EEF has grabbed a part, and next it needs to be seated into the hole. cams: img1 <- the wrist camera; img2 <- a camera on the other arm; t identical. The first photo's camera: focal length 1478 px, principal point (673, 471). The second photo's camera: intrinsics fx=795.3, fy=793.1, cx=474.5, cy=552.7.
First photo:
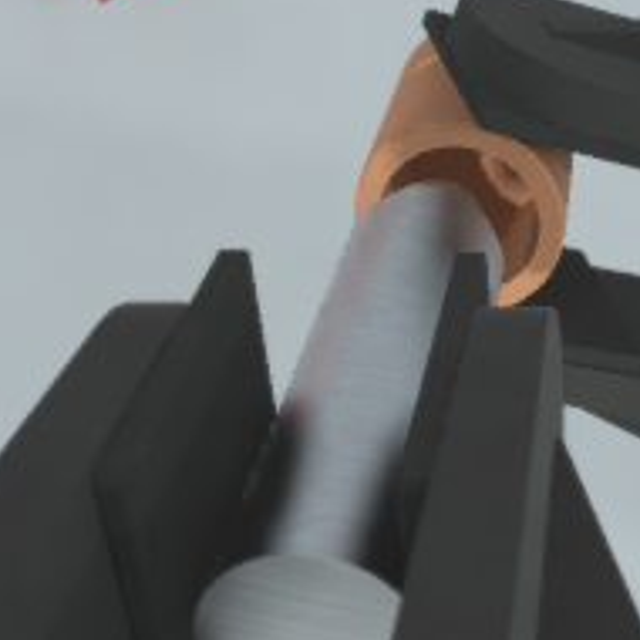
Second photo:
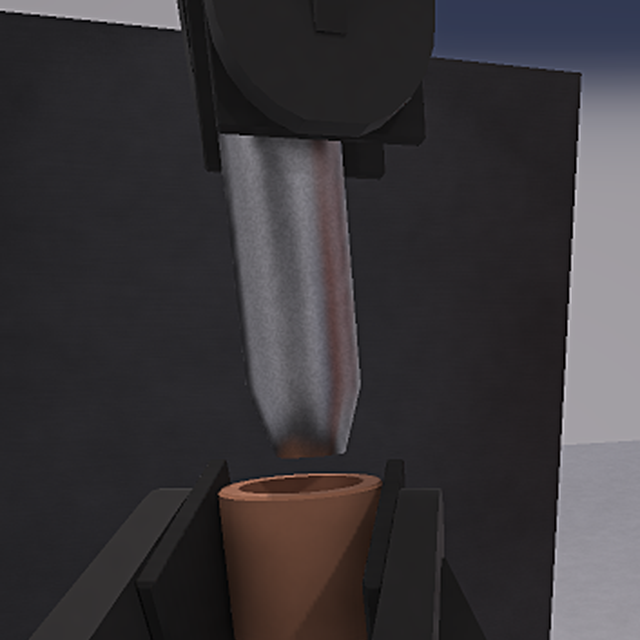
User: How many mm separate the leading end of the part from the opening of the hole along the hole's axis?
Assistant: 3.4 mm
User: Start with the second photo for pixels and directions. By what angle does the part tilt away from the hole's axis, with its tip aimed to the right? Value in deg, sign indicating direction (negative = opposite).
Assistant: 1
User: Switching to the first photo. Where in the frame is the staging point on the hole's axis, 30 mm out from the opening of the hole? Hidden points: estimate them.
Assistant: (418, 388)
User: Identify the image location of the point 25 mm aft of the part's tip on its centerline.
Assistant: (395, 362)
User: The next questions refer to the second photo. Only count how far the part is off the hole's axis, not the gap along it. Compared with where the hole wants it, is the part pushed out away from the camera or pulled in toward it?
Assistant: Pushed out
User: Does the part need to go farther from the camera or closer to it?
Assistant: Closer to the camera, by 1.7 mm.
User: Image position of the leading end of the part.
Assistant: (310, 454)
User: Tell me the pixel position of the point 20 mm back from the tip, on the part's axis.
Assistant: (294, 287)
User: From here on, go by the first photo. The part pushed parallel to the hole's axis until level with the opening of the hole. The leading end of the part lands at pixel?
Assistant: (442, 206)
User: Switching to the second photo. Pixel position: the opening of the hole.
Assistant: (302, 483)
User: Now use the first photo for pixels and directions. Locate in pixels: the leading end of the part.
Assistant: (438, 222)
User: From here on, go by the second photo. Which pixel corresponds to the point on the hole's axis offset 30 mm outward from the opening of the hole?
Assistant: (279, 225)
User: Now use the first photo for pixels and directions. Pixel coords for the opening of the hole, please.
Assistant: (459, 222)
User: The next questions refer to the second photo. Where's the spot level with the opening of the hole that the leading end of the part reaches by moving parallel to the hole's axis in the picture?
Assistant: (313, 481)
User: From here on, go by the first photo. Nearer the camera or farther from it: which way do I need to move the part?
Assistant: Farther from it.
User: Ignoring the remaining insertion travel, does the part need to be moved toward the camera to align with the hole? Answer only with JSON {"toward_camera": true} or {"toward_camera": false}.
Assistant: {"toward_camera": false}
